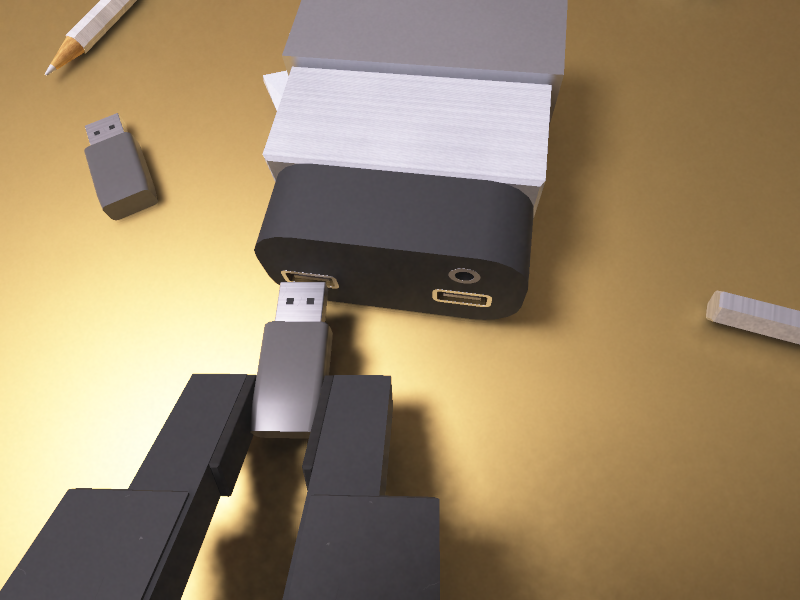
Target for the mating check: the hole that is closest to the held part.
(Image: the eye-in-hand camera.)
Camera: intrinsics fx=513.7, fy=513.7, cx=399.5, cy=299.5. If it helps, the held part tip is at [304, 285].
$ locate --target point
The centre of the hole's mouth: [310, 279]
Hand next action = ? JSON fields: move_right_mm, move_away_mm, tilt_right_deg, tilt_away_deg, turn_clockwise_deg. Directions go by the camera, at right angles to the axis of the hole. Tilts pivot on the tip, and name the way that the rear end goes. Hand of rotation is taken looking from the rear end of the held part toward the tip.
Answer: {"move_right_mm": 1.0, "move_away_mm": -0.4, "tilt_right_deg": -7, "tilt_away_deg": 5, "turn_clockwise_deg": 0}
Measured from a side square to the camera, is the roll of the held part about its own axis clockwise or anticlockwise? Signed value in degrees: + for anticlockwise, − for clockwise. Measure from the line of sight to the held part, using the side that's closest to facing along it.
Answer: 16.0
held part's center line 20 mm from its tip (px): [295, 357]
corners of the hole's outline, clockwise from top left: [284, 272], [331, 278], [335, 286], [289, 281]
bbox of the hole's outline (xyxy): [284, 272, 335, 286]
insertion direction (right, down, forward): [0.16, -0.91, 0.39]
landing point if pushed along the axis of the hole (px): [306, 279]
